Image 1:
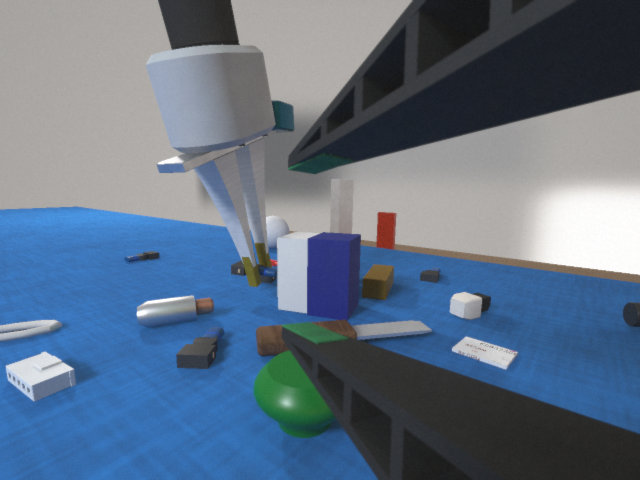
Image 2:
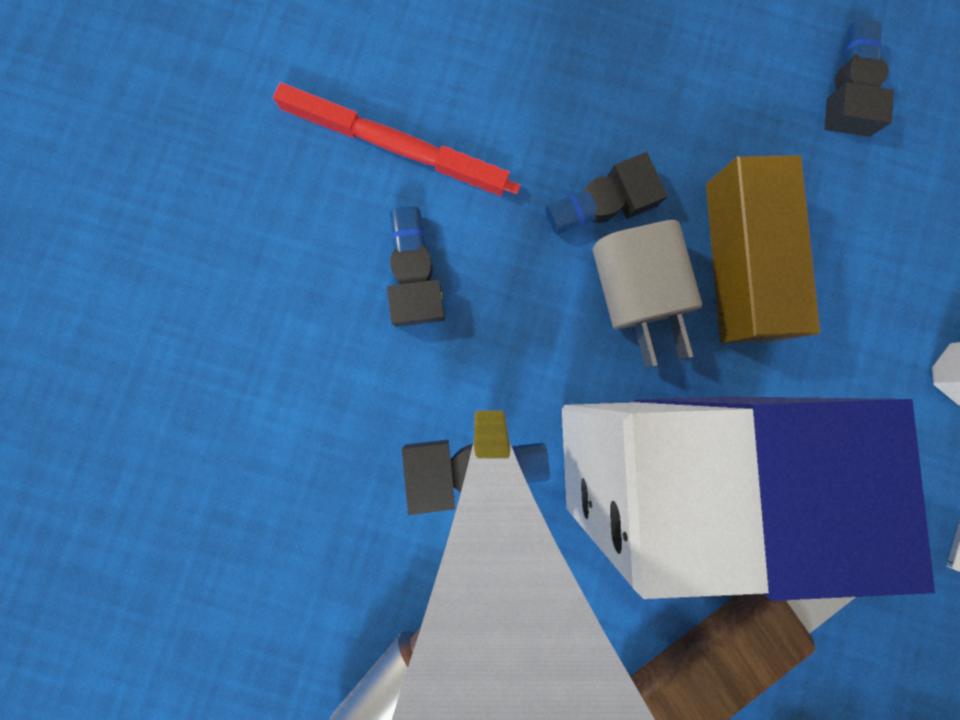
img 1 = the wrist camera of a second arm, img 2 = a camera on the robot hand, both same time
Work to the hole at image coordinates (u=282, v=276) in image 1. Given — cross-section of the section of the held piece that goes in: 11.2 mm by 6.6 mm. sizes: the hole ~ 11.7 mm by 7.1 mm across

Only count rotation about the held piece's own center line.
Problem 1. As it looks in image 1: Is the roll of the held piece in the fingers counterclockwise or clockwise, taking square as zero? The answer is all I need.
clockwise
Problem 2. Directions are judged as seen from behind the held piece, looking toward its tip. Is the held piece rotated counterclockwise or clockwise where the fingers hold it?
counterclockwise
